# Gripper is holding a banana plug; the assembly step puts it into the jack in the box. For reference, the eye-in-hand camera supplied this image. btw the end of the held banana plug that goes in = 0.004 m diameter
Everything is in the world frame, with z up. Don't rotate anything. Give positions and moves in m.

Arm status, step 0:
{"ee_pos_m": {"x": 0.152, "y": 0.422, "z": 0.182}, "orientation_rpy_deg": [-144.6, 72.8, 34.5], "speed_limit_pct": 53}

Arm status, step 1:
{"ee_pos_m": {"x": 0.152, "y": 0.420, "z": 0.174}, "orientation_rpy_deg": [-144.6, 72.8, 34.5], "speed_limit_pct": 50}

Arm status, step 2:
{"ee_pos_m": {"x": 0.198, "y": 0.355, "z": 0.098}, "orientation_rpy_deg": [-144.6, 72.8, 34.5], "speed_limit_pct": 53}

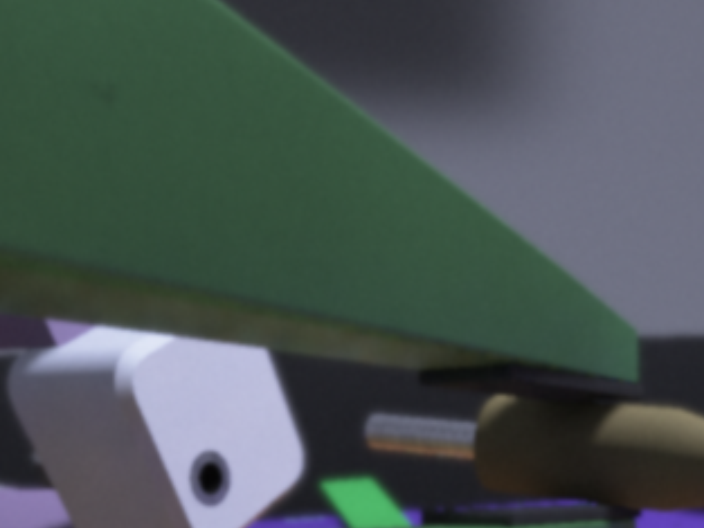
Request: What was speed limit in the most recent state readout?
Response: 53%
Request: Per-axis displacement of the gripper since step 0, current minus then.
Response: {"x": 0.046, "y": -0.067, "z": -0.084}
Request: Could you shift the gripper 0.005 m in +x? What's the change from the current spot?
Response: {"x": 0.005, "y": 0.000, "z": 0.000}
